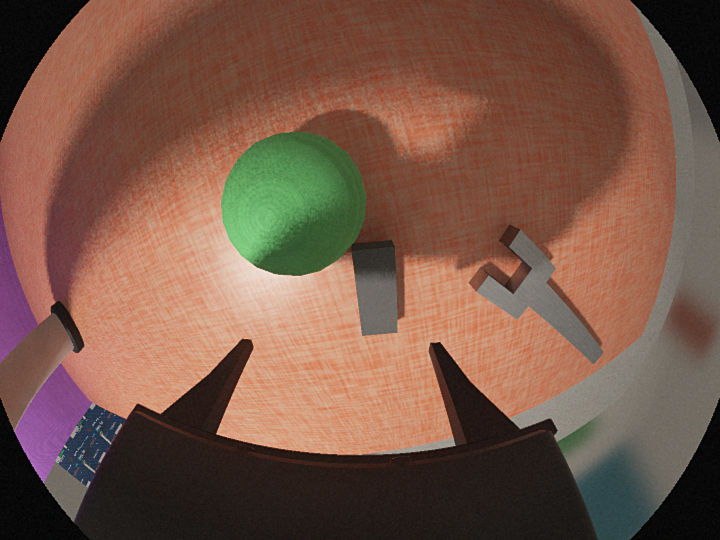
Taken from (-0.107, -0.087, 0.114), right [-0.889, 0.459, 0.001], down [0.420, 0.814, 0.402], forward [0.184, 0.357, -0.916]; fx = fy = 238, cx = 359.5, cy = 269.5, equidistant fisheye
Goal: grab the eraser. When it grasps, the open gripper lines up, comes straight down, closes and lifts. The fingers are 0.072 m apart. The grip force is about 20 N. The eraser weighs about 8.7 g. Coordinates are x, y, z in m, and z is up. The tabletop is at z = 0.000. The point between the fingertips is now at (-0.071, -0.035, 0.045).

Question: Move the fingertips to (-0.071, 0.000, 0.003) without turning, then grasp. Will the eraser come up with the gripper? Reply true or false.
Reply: false

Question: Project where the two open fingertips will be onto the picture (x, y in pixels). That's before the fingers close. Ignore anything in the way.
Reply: (313, 337) and (429, 336)

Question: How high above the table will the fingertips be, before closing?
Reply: 0.003 m
